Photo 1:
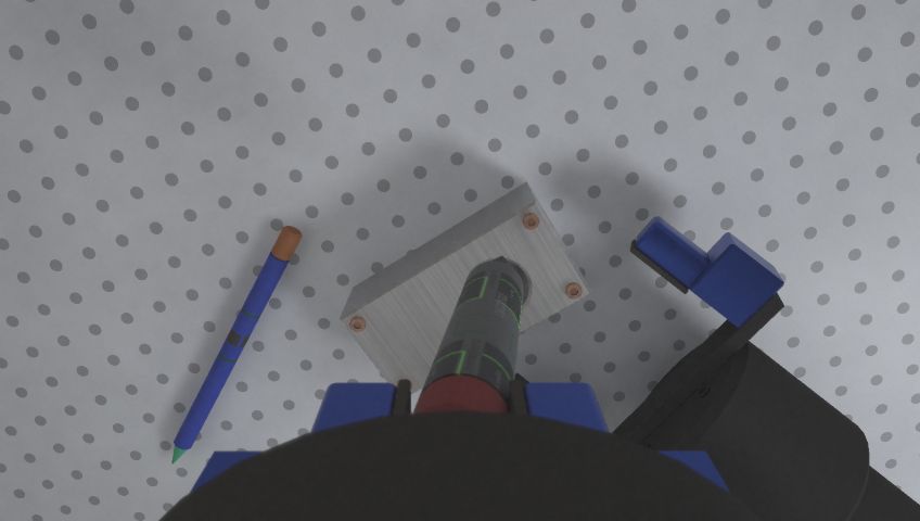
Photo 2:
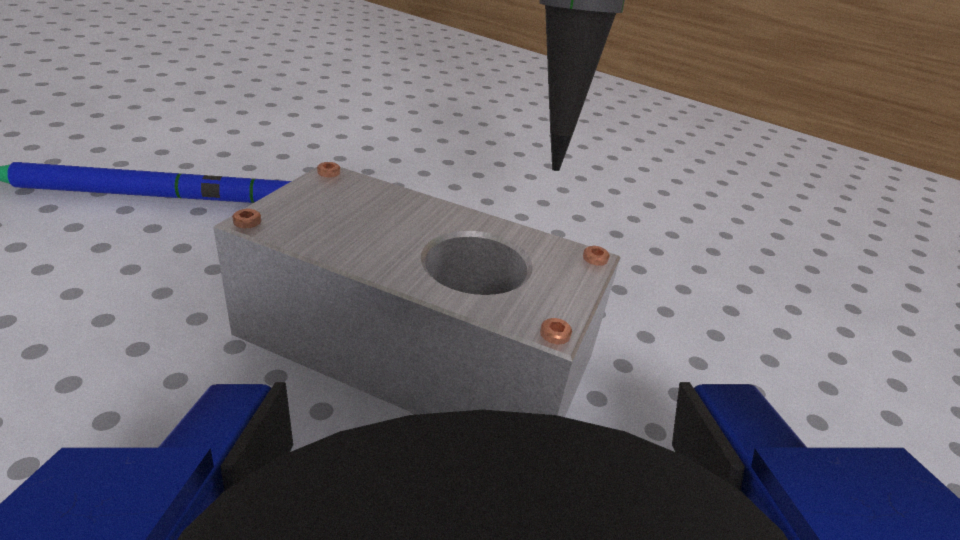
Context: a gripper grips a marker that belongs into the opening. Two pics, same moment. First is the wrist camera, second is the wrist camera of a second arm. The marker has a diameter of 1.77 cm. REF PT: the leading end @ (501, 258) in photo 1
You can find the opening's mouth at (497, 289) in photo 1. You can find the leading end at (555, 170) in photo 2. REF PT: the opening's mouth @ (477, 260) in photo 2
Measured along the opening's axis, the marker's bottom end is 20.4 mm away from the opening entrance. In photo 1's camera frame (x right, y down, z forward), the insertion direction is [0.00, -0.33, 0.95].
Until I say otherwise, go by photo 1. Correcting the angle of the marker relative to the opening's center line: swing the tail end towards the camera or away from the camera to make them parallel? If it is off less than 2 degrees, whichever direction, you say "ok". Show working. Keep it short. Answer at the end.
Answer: Leading end at (501, 258)
50 mm back along its center line: (490, 305)
If it were straight, that would be at (513, 316)
The difference has a component of 13.8 px towards the camera
At about 3.29 px/mm, that's 13.8 / 3.29 = 4.2 mm
Its tail end leans asin(4.2 / 50) = 5° that way, so its leading end points away from the camera
Answer: Away

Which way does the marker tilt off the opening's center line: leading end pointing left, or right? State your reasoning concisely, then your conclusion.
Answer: Leading end at (501, 258)
50 mm back along its center line: (490, 305)
If it were straight, that would be at (513, 316)
The difference has a component of 20.6 px left
At about 3.58 px/mm, that's 20.6 / 3.58 = 5.8 mm
Its tail end leans asin(5.8 / 50) = 7° that way, so its leading end points right
Answer: Right

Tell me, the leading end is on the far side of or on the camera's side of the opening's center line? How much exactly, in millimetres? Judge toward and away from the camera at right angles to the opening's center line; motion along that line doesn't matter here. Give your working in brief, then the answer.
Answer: Photo 1: leading end at (501, 258), opening at (497, 289)
Photo 2: leading end at (555, 170), opening at (477, 260)
Let g be the gap along the axis, d the offset away from photo 1's camera, and s the offset to the right in photo 1
s ≈ 3.4 mm
In photo 1 it looks -10.9 mm out along the axis: 0.37 g + 0.93 d - 0.02 s = -10.9
In photo 2 it looks 23.9 mm out along the axis: 0.83 g - 0.41 d - 0.37 s = 23.9
Solving: g = 20.5 mm, d = -19.8 mm
Answer: Camera's side, 19.8 mm

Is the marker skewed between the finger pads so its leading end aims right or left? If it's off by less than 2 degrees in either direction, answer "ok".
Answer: Right
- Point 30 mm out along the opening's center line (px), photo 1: (502, 321)
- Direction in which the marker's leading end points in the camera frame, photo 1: [0.13, -0.27, 0.96]
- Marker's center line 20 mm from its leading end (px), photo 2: (569, 83)
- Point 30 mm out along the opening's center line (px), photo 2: (492, 144)
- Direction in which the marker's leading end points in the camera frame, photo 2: [-0.09, 0.89, 0.45]
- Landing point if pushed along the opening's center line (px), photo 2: (541, 241)
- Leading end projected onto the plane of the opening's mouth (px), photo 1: (498, 240)

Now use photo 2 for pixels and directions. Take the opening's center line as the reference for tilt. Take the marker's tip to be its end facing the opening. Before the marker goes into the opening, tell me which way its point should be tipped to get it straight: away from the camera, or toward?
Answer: Away

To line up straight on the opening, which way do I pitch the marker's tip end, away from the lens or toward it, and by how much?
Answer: Away from the lens, 8°
